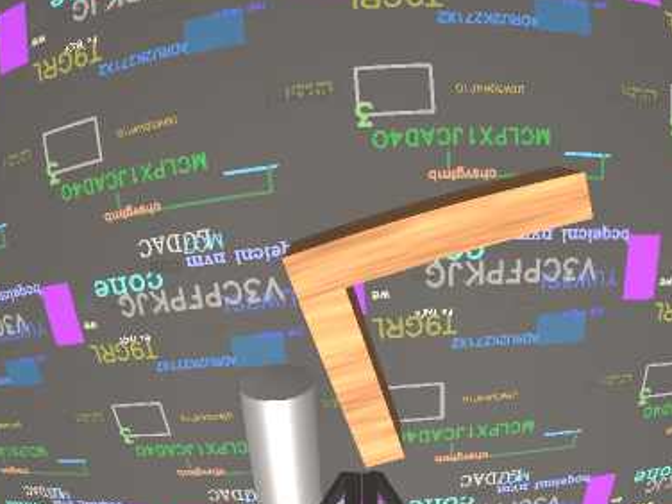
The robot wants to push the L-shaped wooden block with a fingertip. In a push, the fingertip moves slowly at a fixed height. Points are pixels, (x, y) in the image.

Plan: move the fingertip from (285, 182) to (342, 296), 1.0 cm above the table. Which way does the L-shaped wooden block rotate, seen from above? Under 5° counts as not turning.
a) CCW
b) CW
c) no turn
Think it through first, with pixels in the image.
In the image, it goes mostly down.
The center of mass is at (402, 289). Projected to the push's height, it's at (401, 284).
The push's line passes left of the center of mass.
Pushing down, left of the center of mass, turns it counterclockwise.
Answer: a
